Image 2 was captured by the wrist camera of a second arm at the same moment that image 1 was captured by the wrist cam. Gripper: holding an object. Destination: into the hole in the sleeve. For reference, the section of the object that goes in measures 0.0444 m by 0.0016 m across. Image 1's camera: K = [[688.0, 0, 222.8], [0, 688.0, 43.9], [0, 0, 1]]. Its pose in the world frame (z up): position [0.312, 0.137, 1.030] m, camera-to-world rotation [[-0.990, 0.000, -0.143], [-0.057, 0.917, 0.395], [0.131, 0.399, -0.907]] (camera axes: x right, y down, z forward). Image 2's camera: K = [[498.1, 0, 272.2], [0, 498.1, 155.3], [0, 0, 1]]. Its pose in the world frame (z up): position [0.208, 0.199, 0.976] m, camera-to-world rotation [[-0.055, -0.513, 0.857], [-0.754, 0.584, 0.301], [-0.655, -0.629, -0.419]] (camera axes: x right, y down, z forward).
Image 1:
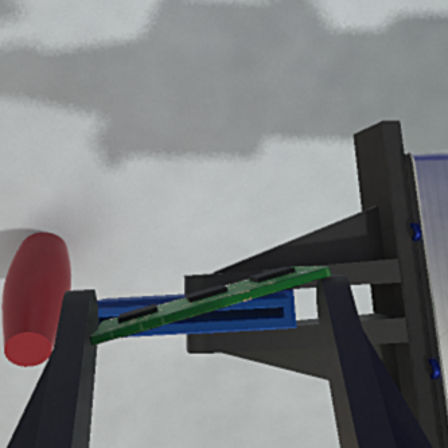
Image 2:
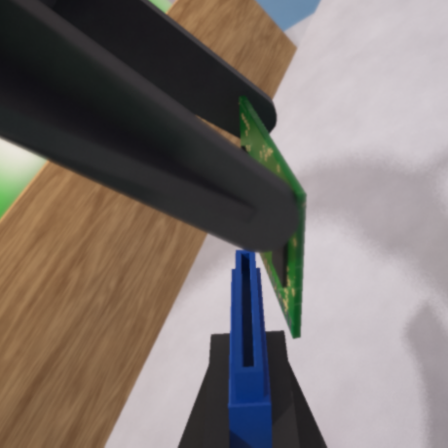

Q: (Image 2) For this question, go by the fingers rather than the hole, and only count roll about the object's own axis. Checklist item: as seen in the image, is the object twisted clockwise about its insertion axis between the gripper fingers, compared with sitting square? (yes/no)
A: No
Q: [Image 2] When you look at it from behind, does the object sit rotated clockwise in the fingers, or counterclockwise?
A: counterclockwise
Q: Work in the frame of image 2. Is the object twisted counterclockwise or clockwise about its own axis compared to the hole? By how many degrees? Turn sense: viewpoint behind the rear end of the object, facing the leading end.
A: 11.9° counterclockwise
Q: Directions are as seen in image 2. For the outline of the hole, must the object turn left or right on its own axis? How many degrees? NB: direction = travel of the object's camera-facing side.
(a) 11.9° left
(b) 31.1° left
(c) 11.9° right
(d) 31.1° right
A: a
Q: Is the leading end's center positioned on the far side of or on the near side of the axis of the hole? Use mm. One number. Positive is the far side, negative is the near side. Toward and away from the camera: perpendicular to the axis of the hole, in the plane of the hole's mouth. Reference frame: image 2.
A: -4
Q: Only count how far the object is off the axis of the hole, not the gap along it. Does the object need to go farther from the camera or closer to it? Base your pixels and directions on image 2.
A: Farther from the camera, by 4 mm.
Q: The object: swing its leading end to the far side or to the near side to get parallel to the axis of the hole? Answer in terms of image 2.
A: near side
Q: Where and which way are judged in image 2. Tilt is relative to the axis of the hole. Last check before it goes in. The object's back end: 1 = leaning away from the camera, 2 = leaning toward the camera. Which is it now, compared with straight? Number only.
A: 2
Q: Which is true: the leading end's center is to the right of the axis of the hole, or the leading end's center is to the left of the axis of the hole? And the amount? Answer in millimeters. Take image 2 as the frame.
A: 5 mm right
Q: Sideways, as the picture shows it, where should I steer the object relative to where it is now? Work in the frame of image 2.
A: Further left
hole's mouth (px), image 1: (189, 317)
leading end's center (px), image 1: (200, 296)
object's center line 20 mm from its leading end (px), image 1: (207, 301)
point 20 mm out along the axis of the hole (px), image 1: (179, 324)
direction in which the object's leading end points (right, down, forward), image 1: [-0.10, 0.30, 0.95]
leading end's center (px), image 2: (267, 265)
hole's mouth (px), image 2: (246, 299)
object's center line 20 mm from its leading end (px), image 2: (266, 193)
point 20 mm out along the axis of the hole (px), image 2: (244, 228)
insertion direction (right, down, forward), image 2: [0.01, 0.94, 0.34]
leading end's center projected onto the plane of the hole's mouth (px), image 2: (267, 309)
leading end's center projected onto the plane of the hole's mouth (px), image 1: (205, 294)
